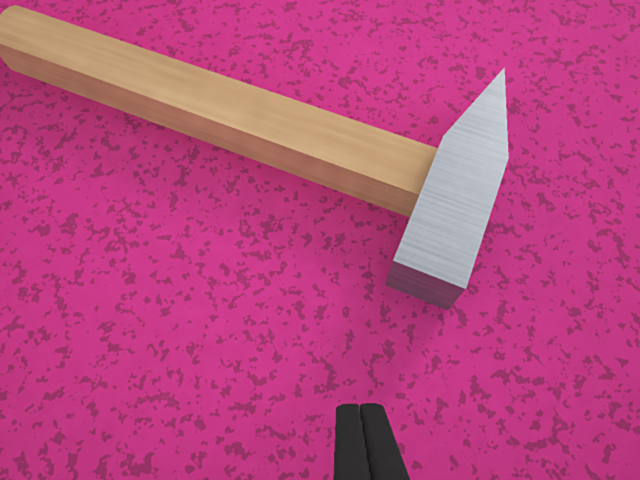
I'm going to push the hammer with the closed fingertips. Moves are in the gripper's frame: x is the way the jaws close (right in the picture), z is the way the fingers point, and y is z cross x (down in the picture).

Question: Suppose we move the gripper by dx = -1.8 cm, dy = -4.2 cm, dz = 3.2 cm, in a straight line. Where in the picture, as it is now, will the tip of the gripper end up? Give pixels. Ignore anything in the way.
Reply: (296, 243)

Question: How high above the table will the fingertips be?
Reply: 1.9 cm

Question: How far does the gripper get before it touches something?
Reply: All the way

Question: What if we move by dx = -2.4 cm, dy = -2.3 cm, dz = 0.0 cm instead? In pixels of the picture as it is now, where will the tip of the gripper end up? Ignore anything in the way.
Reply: (272, 336)

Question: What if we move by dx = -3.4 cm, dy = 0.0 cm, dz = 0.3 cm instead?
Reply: (244, 406)

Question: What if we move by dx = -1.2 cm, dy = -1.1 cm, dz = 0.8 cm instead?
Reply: (315, 362)
